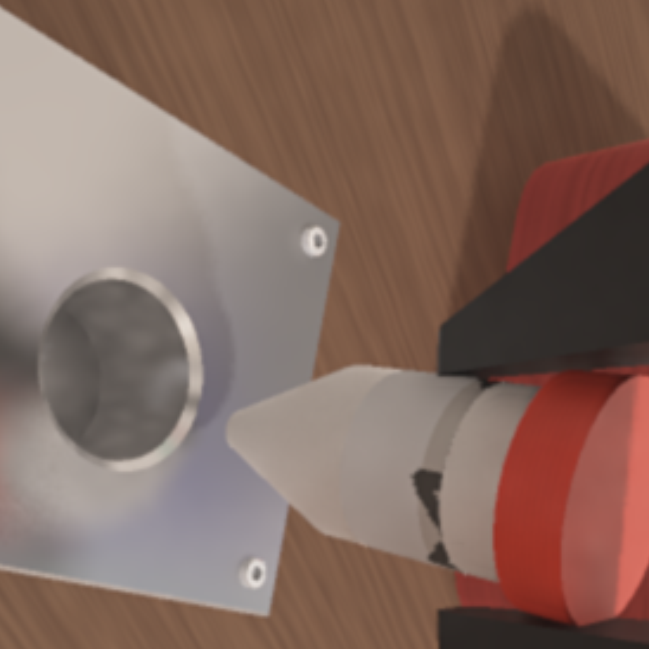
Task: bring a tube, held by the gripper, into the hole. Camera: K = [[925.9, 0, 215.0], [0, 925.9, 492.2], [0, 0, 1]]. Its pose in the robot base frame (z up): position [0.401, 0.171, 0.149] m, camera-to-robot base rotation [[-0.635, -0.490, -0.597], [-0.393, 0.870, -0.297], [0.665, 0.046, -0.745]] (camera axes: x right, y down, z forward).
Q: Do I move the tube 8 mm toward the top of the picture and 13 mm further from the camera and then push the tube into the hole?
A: Not yet. That move goes the wrong way. Swing the tube's rear end 9° toward the top of the picture and 3° nearer to the camera, pivoting on its leading end. Move the tube 8 mm toward the top of the picture and 13 mm nearer to the camera. Then slide it straight in.

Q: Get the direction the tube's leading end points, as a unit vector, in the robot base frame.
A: [0.13, -0.09, -0.99]

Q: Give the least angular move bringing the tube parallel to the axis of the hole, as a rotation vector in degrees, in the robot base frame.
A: [5, 7, 0]

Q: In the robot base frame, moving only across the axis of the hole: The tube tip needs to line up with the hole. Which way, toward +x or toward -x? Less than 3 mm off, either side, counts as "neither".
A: +x

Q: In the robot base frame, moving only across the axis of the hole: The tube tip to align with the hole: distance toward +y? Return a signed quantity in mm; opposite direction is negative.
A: 1

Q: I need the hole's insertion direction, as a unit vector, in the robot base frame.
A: [0.00, 0.00, -1.00]

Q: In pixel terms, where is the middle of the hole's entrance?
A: (126,370)

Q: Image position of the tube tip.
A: (239,429)

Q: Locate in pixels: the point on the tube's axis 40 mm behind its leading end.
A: (538,488)

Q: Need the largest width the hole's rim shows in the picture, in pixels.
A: 184 px

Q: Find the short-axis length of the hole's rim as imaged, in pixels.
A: 147 px

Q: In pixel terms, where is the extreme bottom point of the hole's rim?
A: (130,461)

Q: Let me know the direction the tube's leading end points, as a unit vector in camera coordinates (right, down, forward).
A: [-0.70, -0.19, 0.69]

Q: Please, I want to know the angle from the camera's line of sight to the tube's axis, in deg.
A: 47°

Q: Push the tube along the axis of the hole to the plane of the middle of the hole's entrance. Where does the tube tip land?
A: (210,429)
